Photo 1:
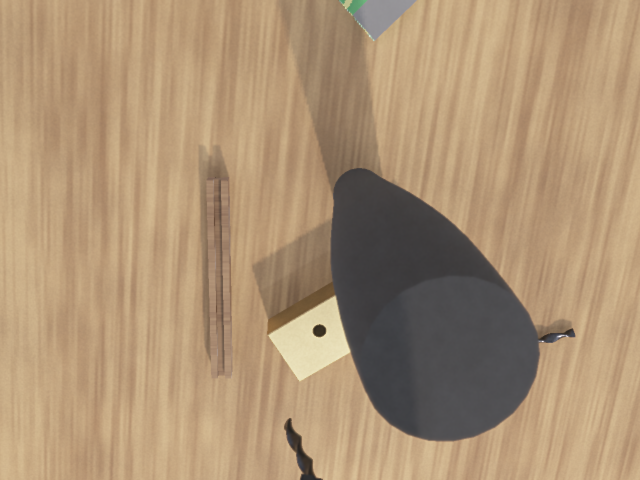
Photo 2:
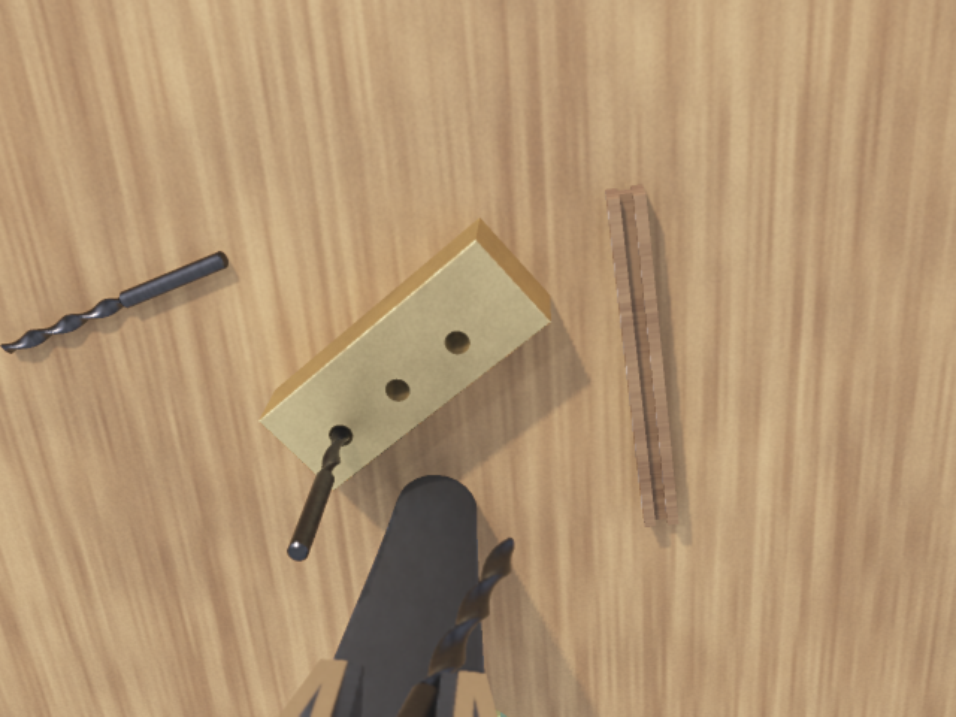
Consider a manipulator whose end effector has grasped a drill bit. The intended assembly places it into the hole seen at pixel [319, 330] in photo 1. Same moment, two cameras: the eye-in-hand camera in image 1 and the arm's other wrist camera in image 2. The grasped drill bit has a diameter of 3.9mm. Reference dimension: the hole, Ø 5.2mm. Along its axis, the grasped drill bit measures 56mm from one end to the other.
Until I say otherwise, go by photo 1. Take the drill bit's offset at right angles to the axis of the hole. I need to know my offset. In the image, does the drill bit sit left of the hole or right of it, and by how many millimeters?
Left of it, 11.8 mm
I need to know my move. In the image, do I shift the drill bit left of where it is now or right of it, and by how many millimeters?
Right of it, 11.8 mm
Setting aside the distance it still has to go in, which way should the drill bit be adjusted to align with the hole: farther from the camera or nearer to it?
Farther
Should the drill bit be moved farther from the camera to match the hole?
Yes
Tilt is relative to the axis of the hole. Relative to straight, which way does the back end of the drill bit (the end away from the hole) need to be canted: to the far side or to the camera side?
Camera side
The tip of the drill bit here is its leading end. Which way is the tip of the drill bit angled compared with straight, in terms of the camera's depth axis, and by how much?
Toward the camera, 5°
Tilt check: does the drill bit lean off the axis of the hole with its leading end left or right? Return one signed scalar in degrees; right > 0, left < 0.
-14
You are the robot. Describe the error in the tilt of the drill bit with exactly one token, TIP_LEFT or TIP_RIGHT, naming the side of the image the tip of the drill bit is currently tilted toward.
TIP_LEFT
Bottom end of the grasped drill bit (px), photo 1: (287, 423)
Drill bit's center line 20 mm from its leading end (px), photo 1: (309, 471)
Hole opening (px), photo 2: (457, 342)
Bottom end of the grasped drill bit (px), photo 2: (508, 548)
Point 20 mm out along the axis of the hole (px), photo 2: (449, 387)
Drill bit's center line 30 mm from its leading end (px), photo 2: (430, 690)
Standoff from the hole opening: 0.0686 m
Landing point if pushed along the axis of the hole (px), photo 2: (518, 346)
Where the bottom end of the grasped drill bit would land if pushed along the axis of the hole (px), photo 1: (286, 324)
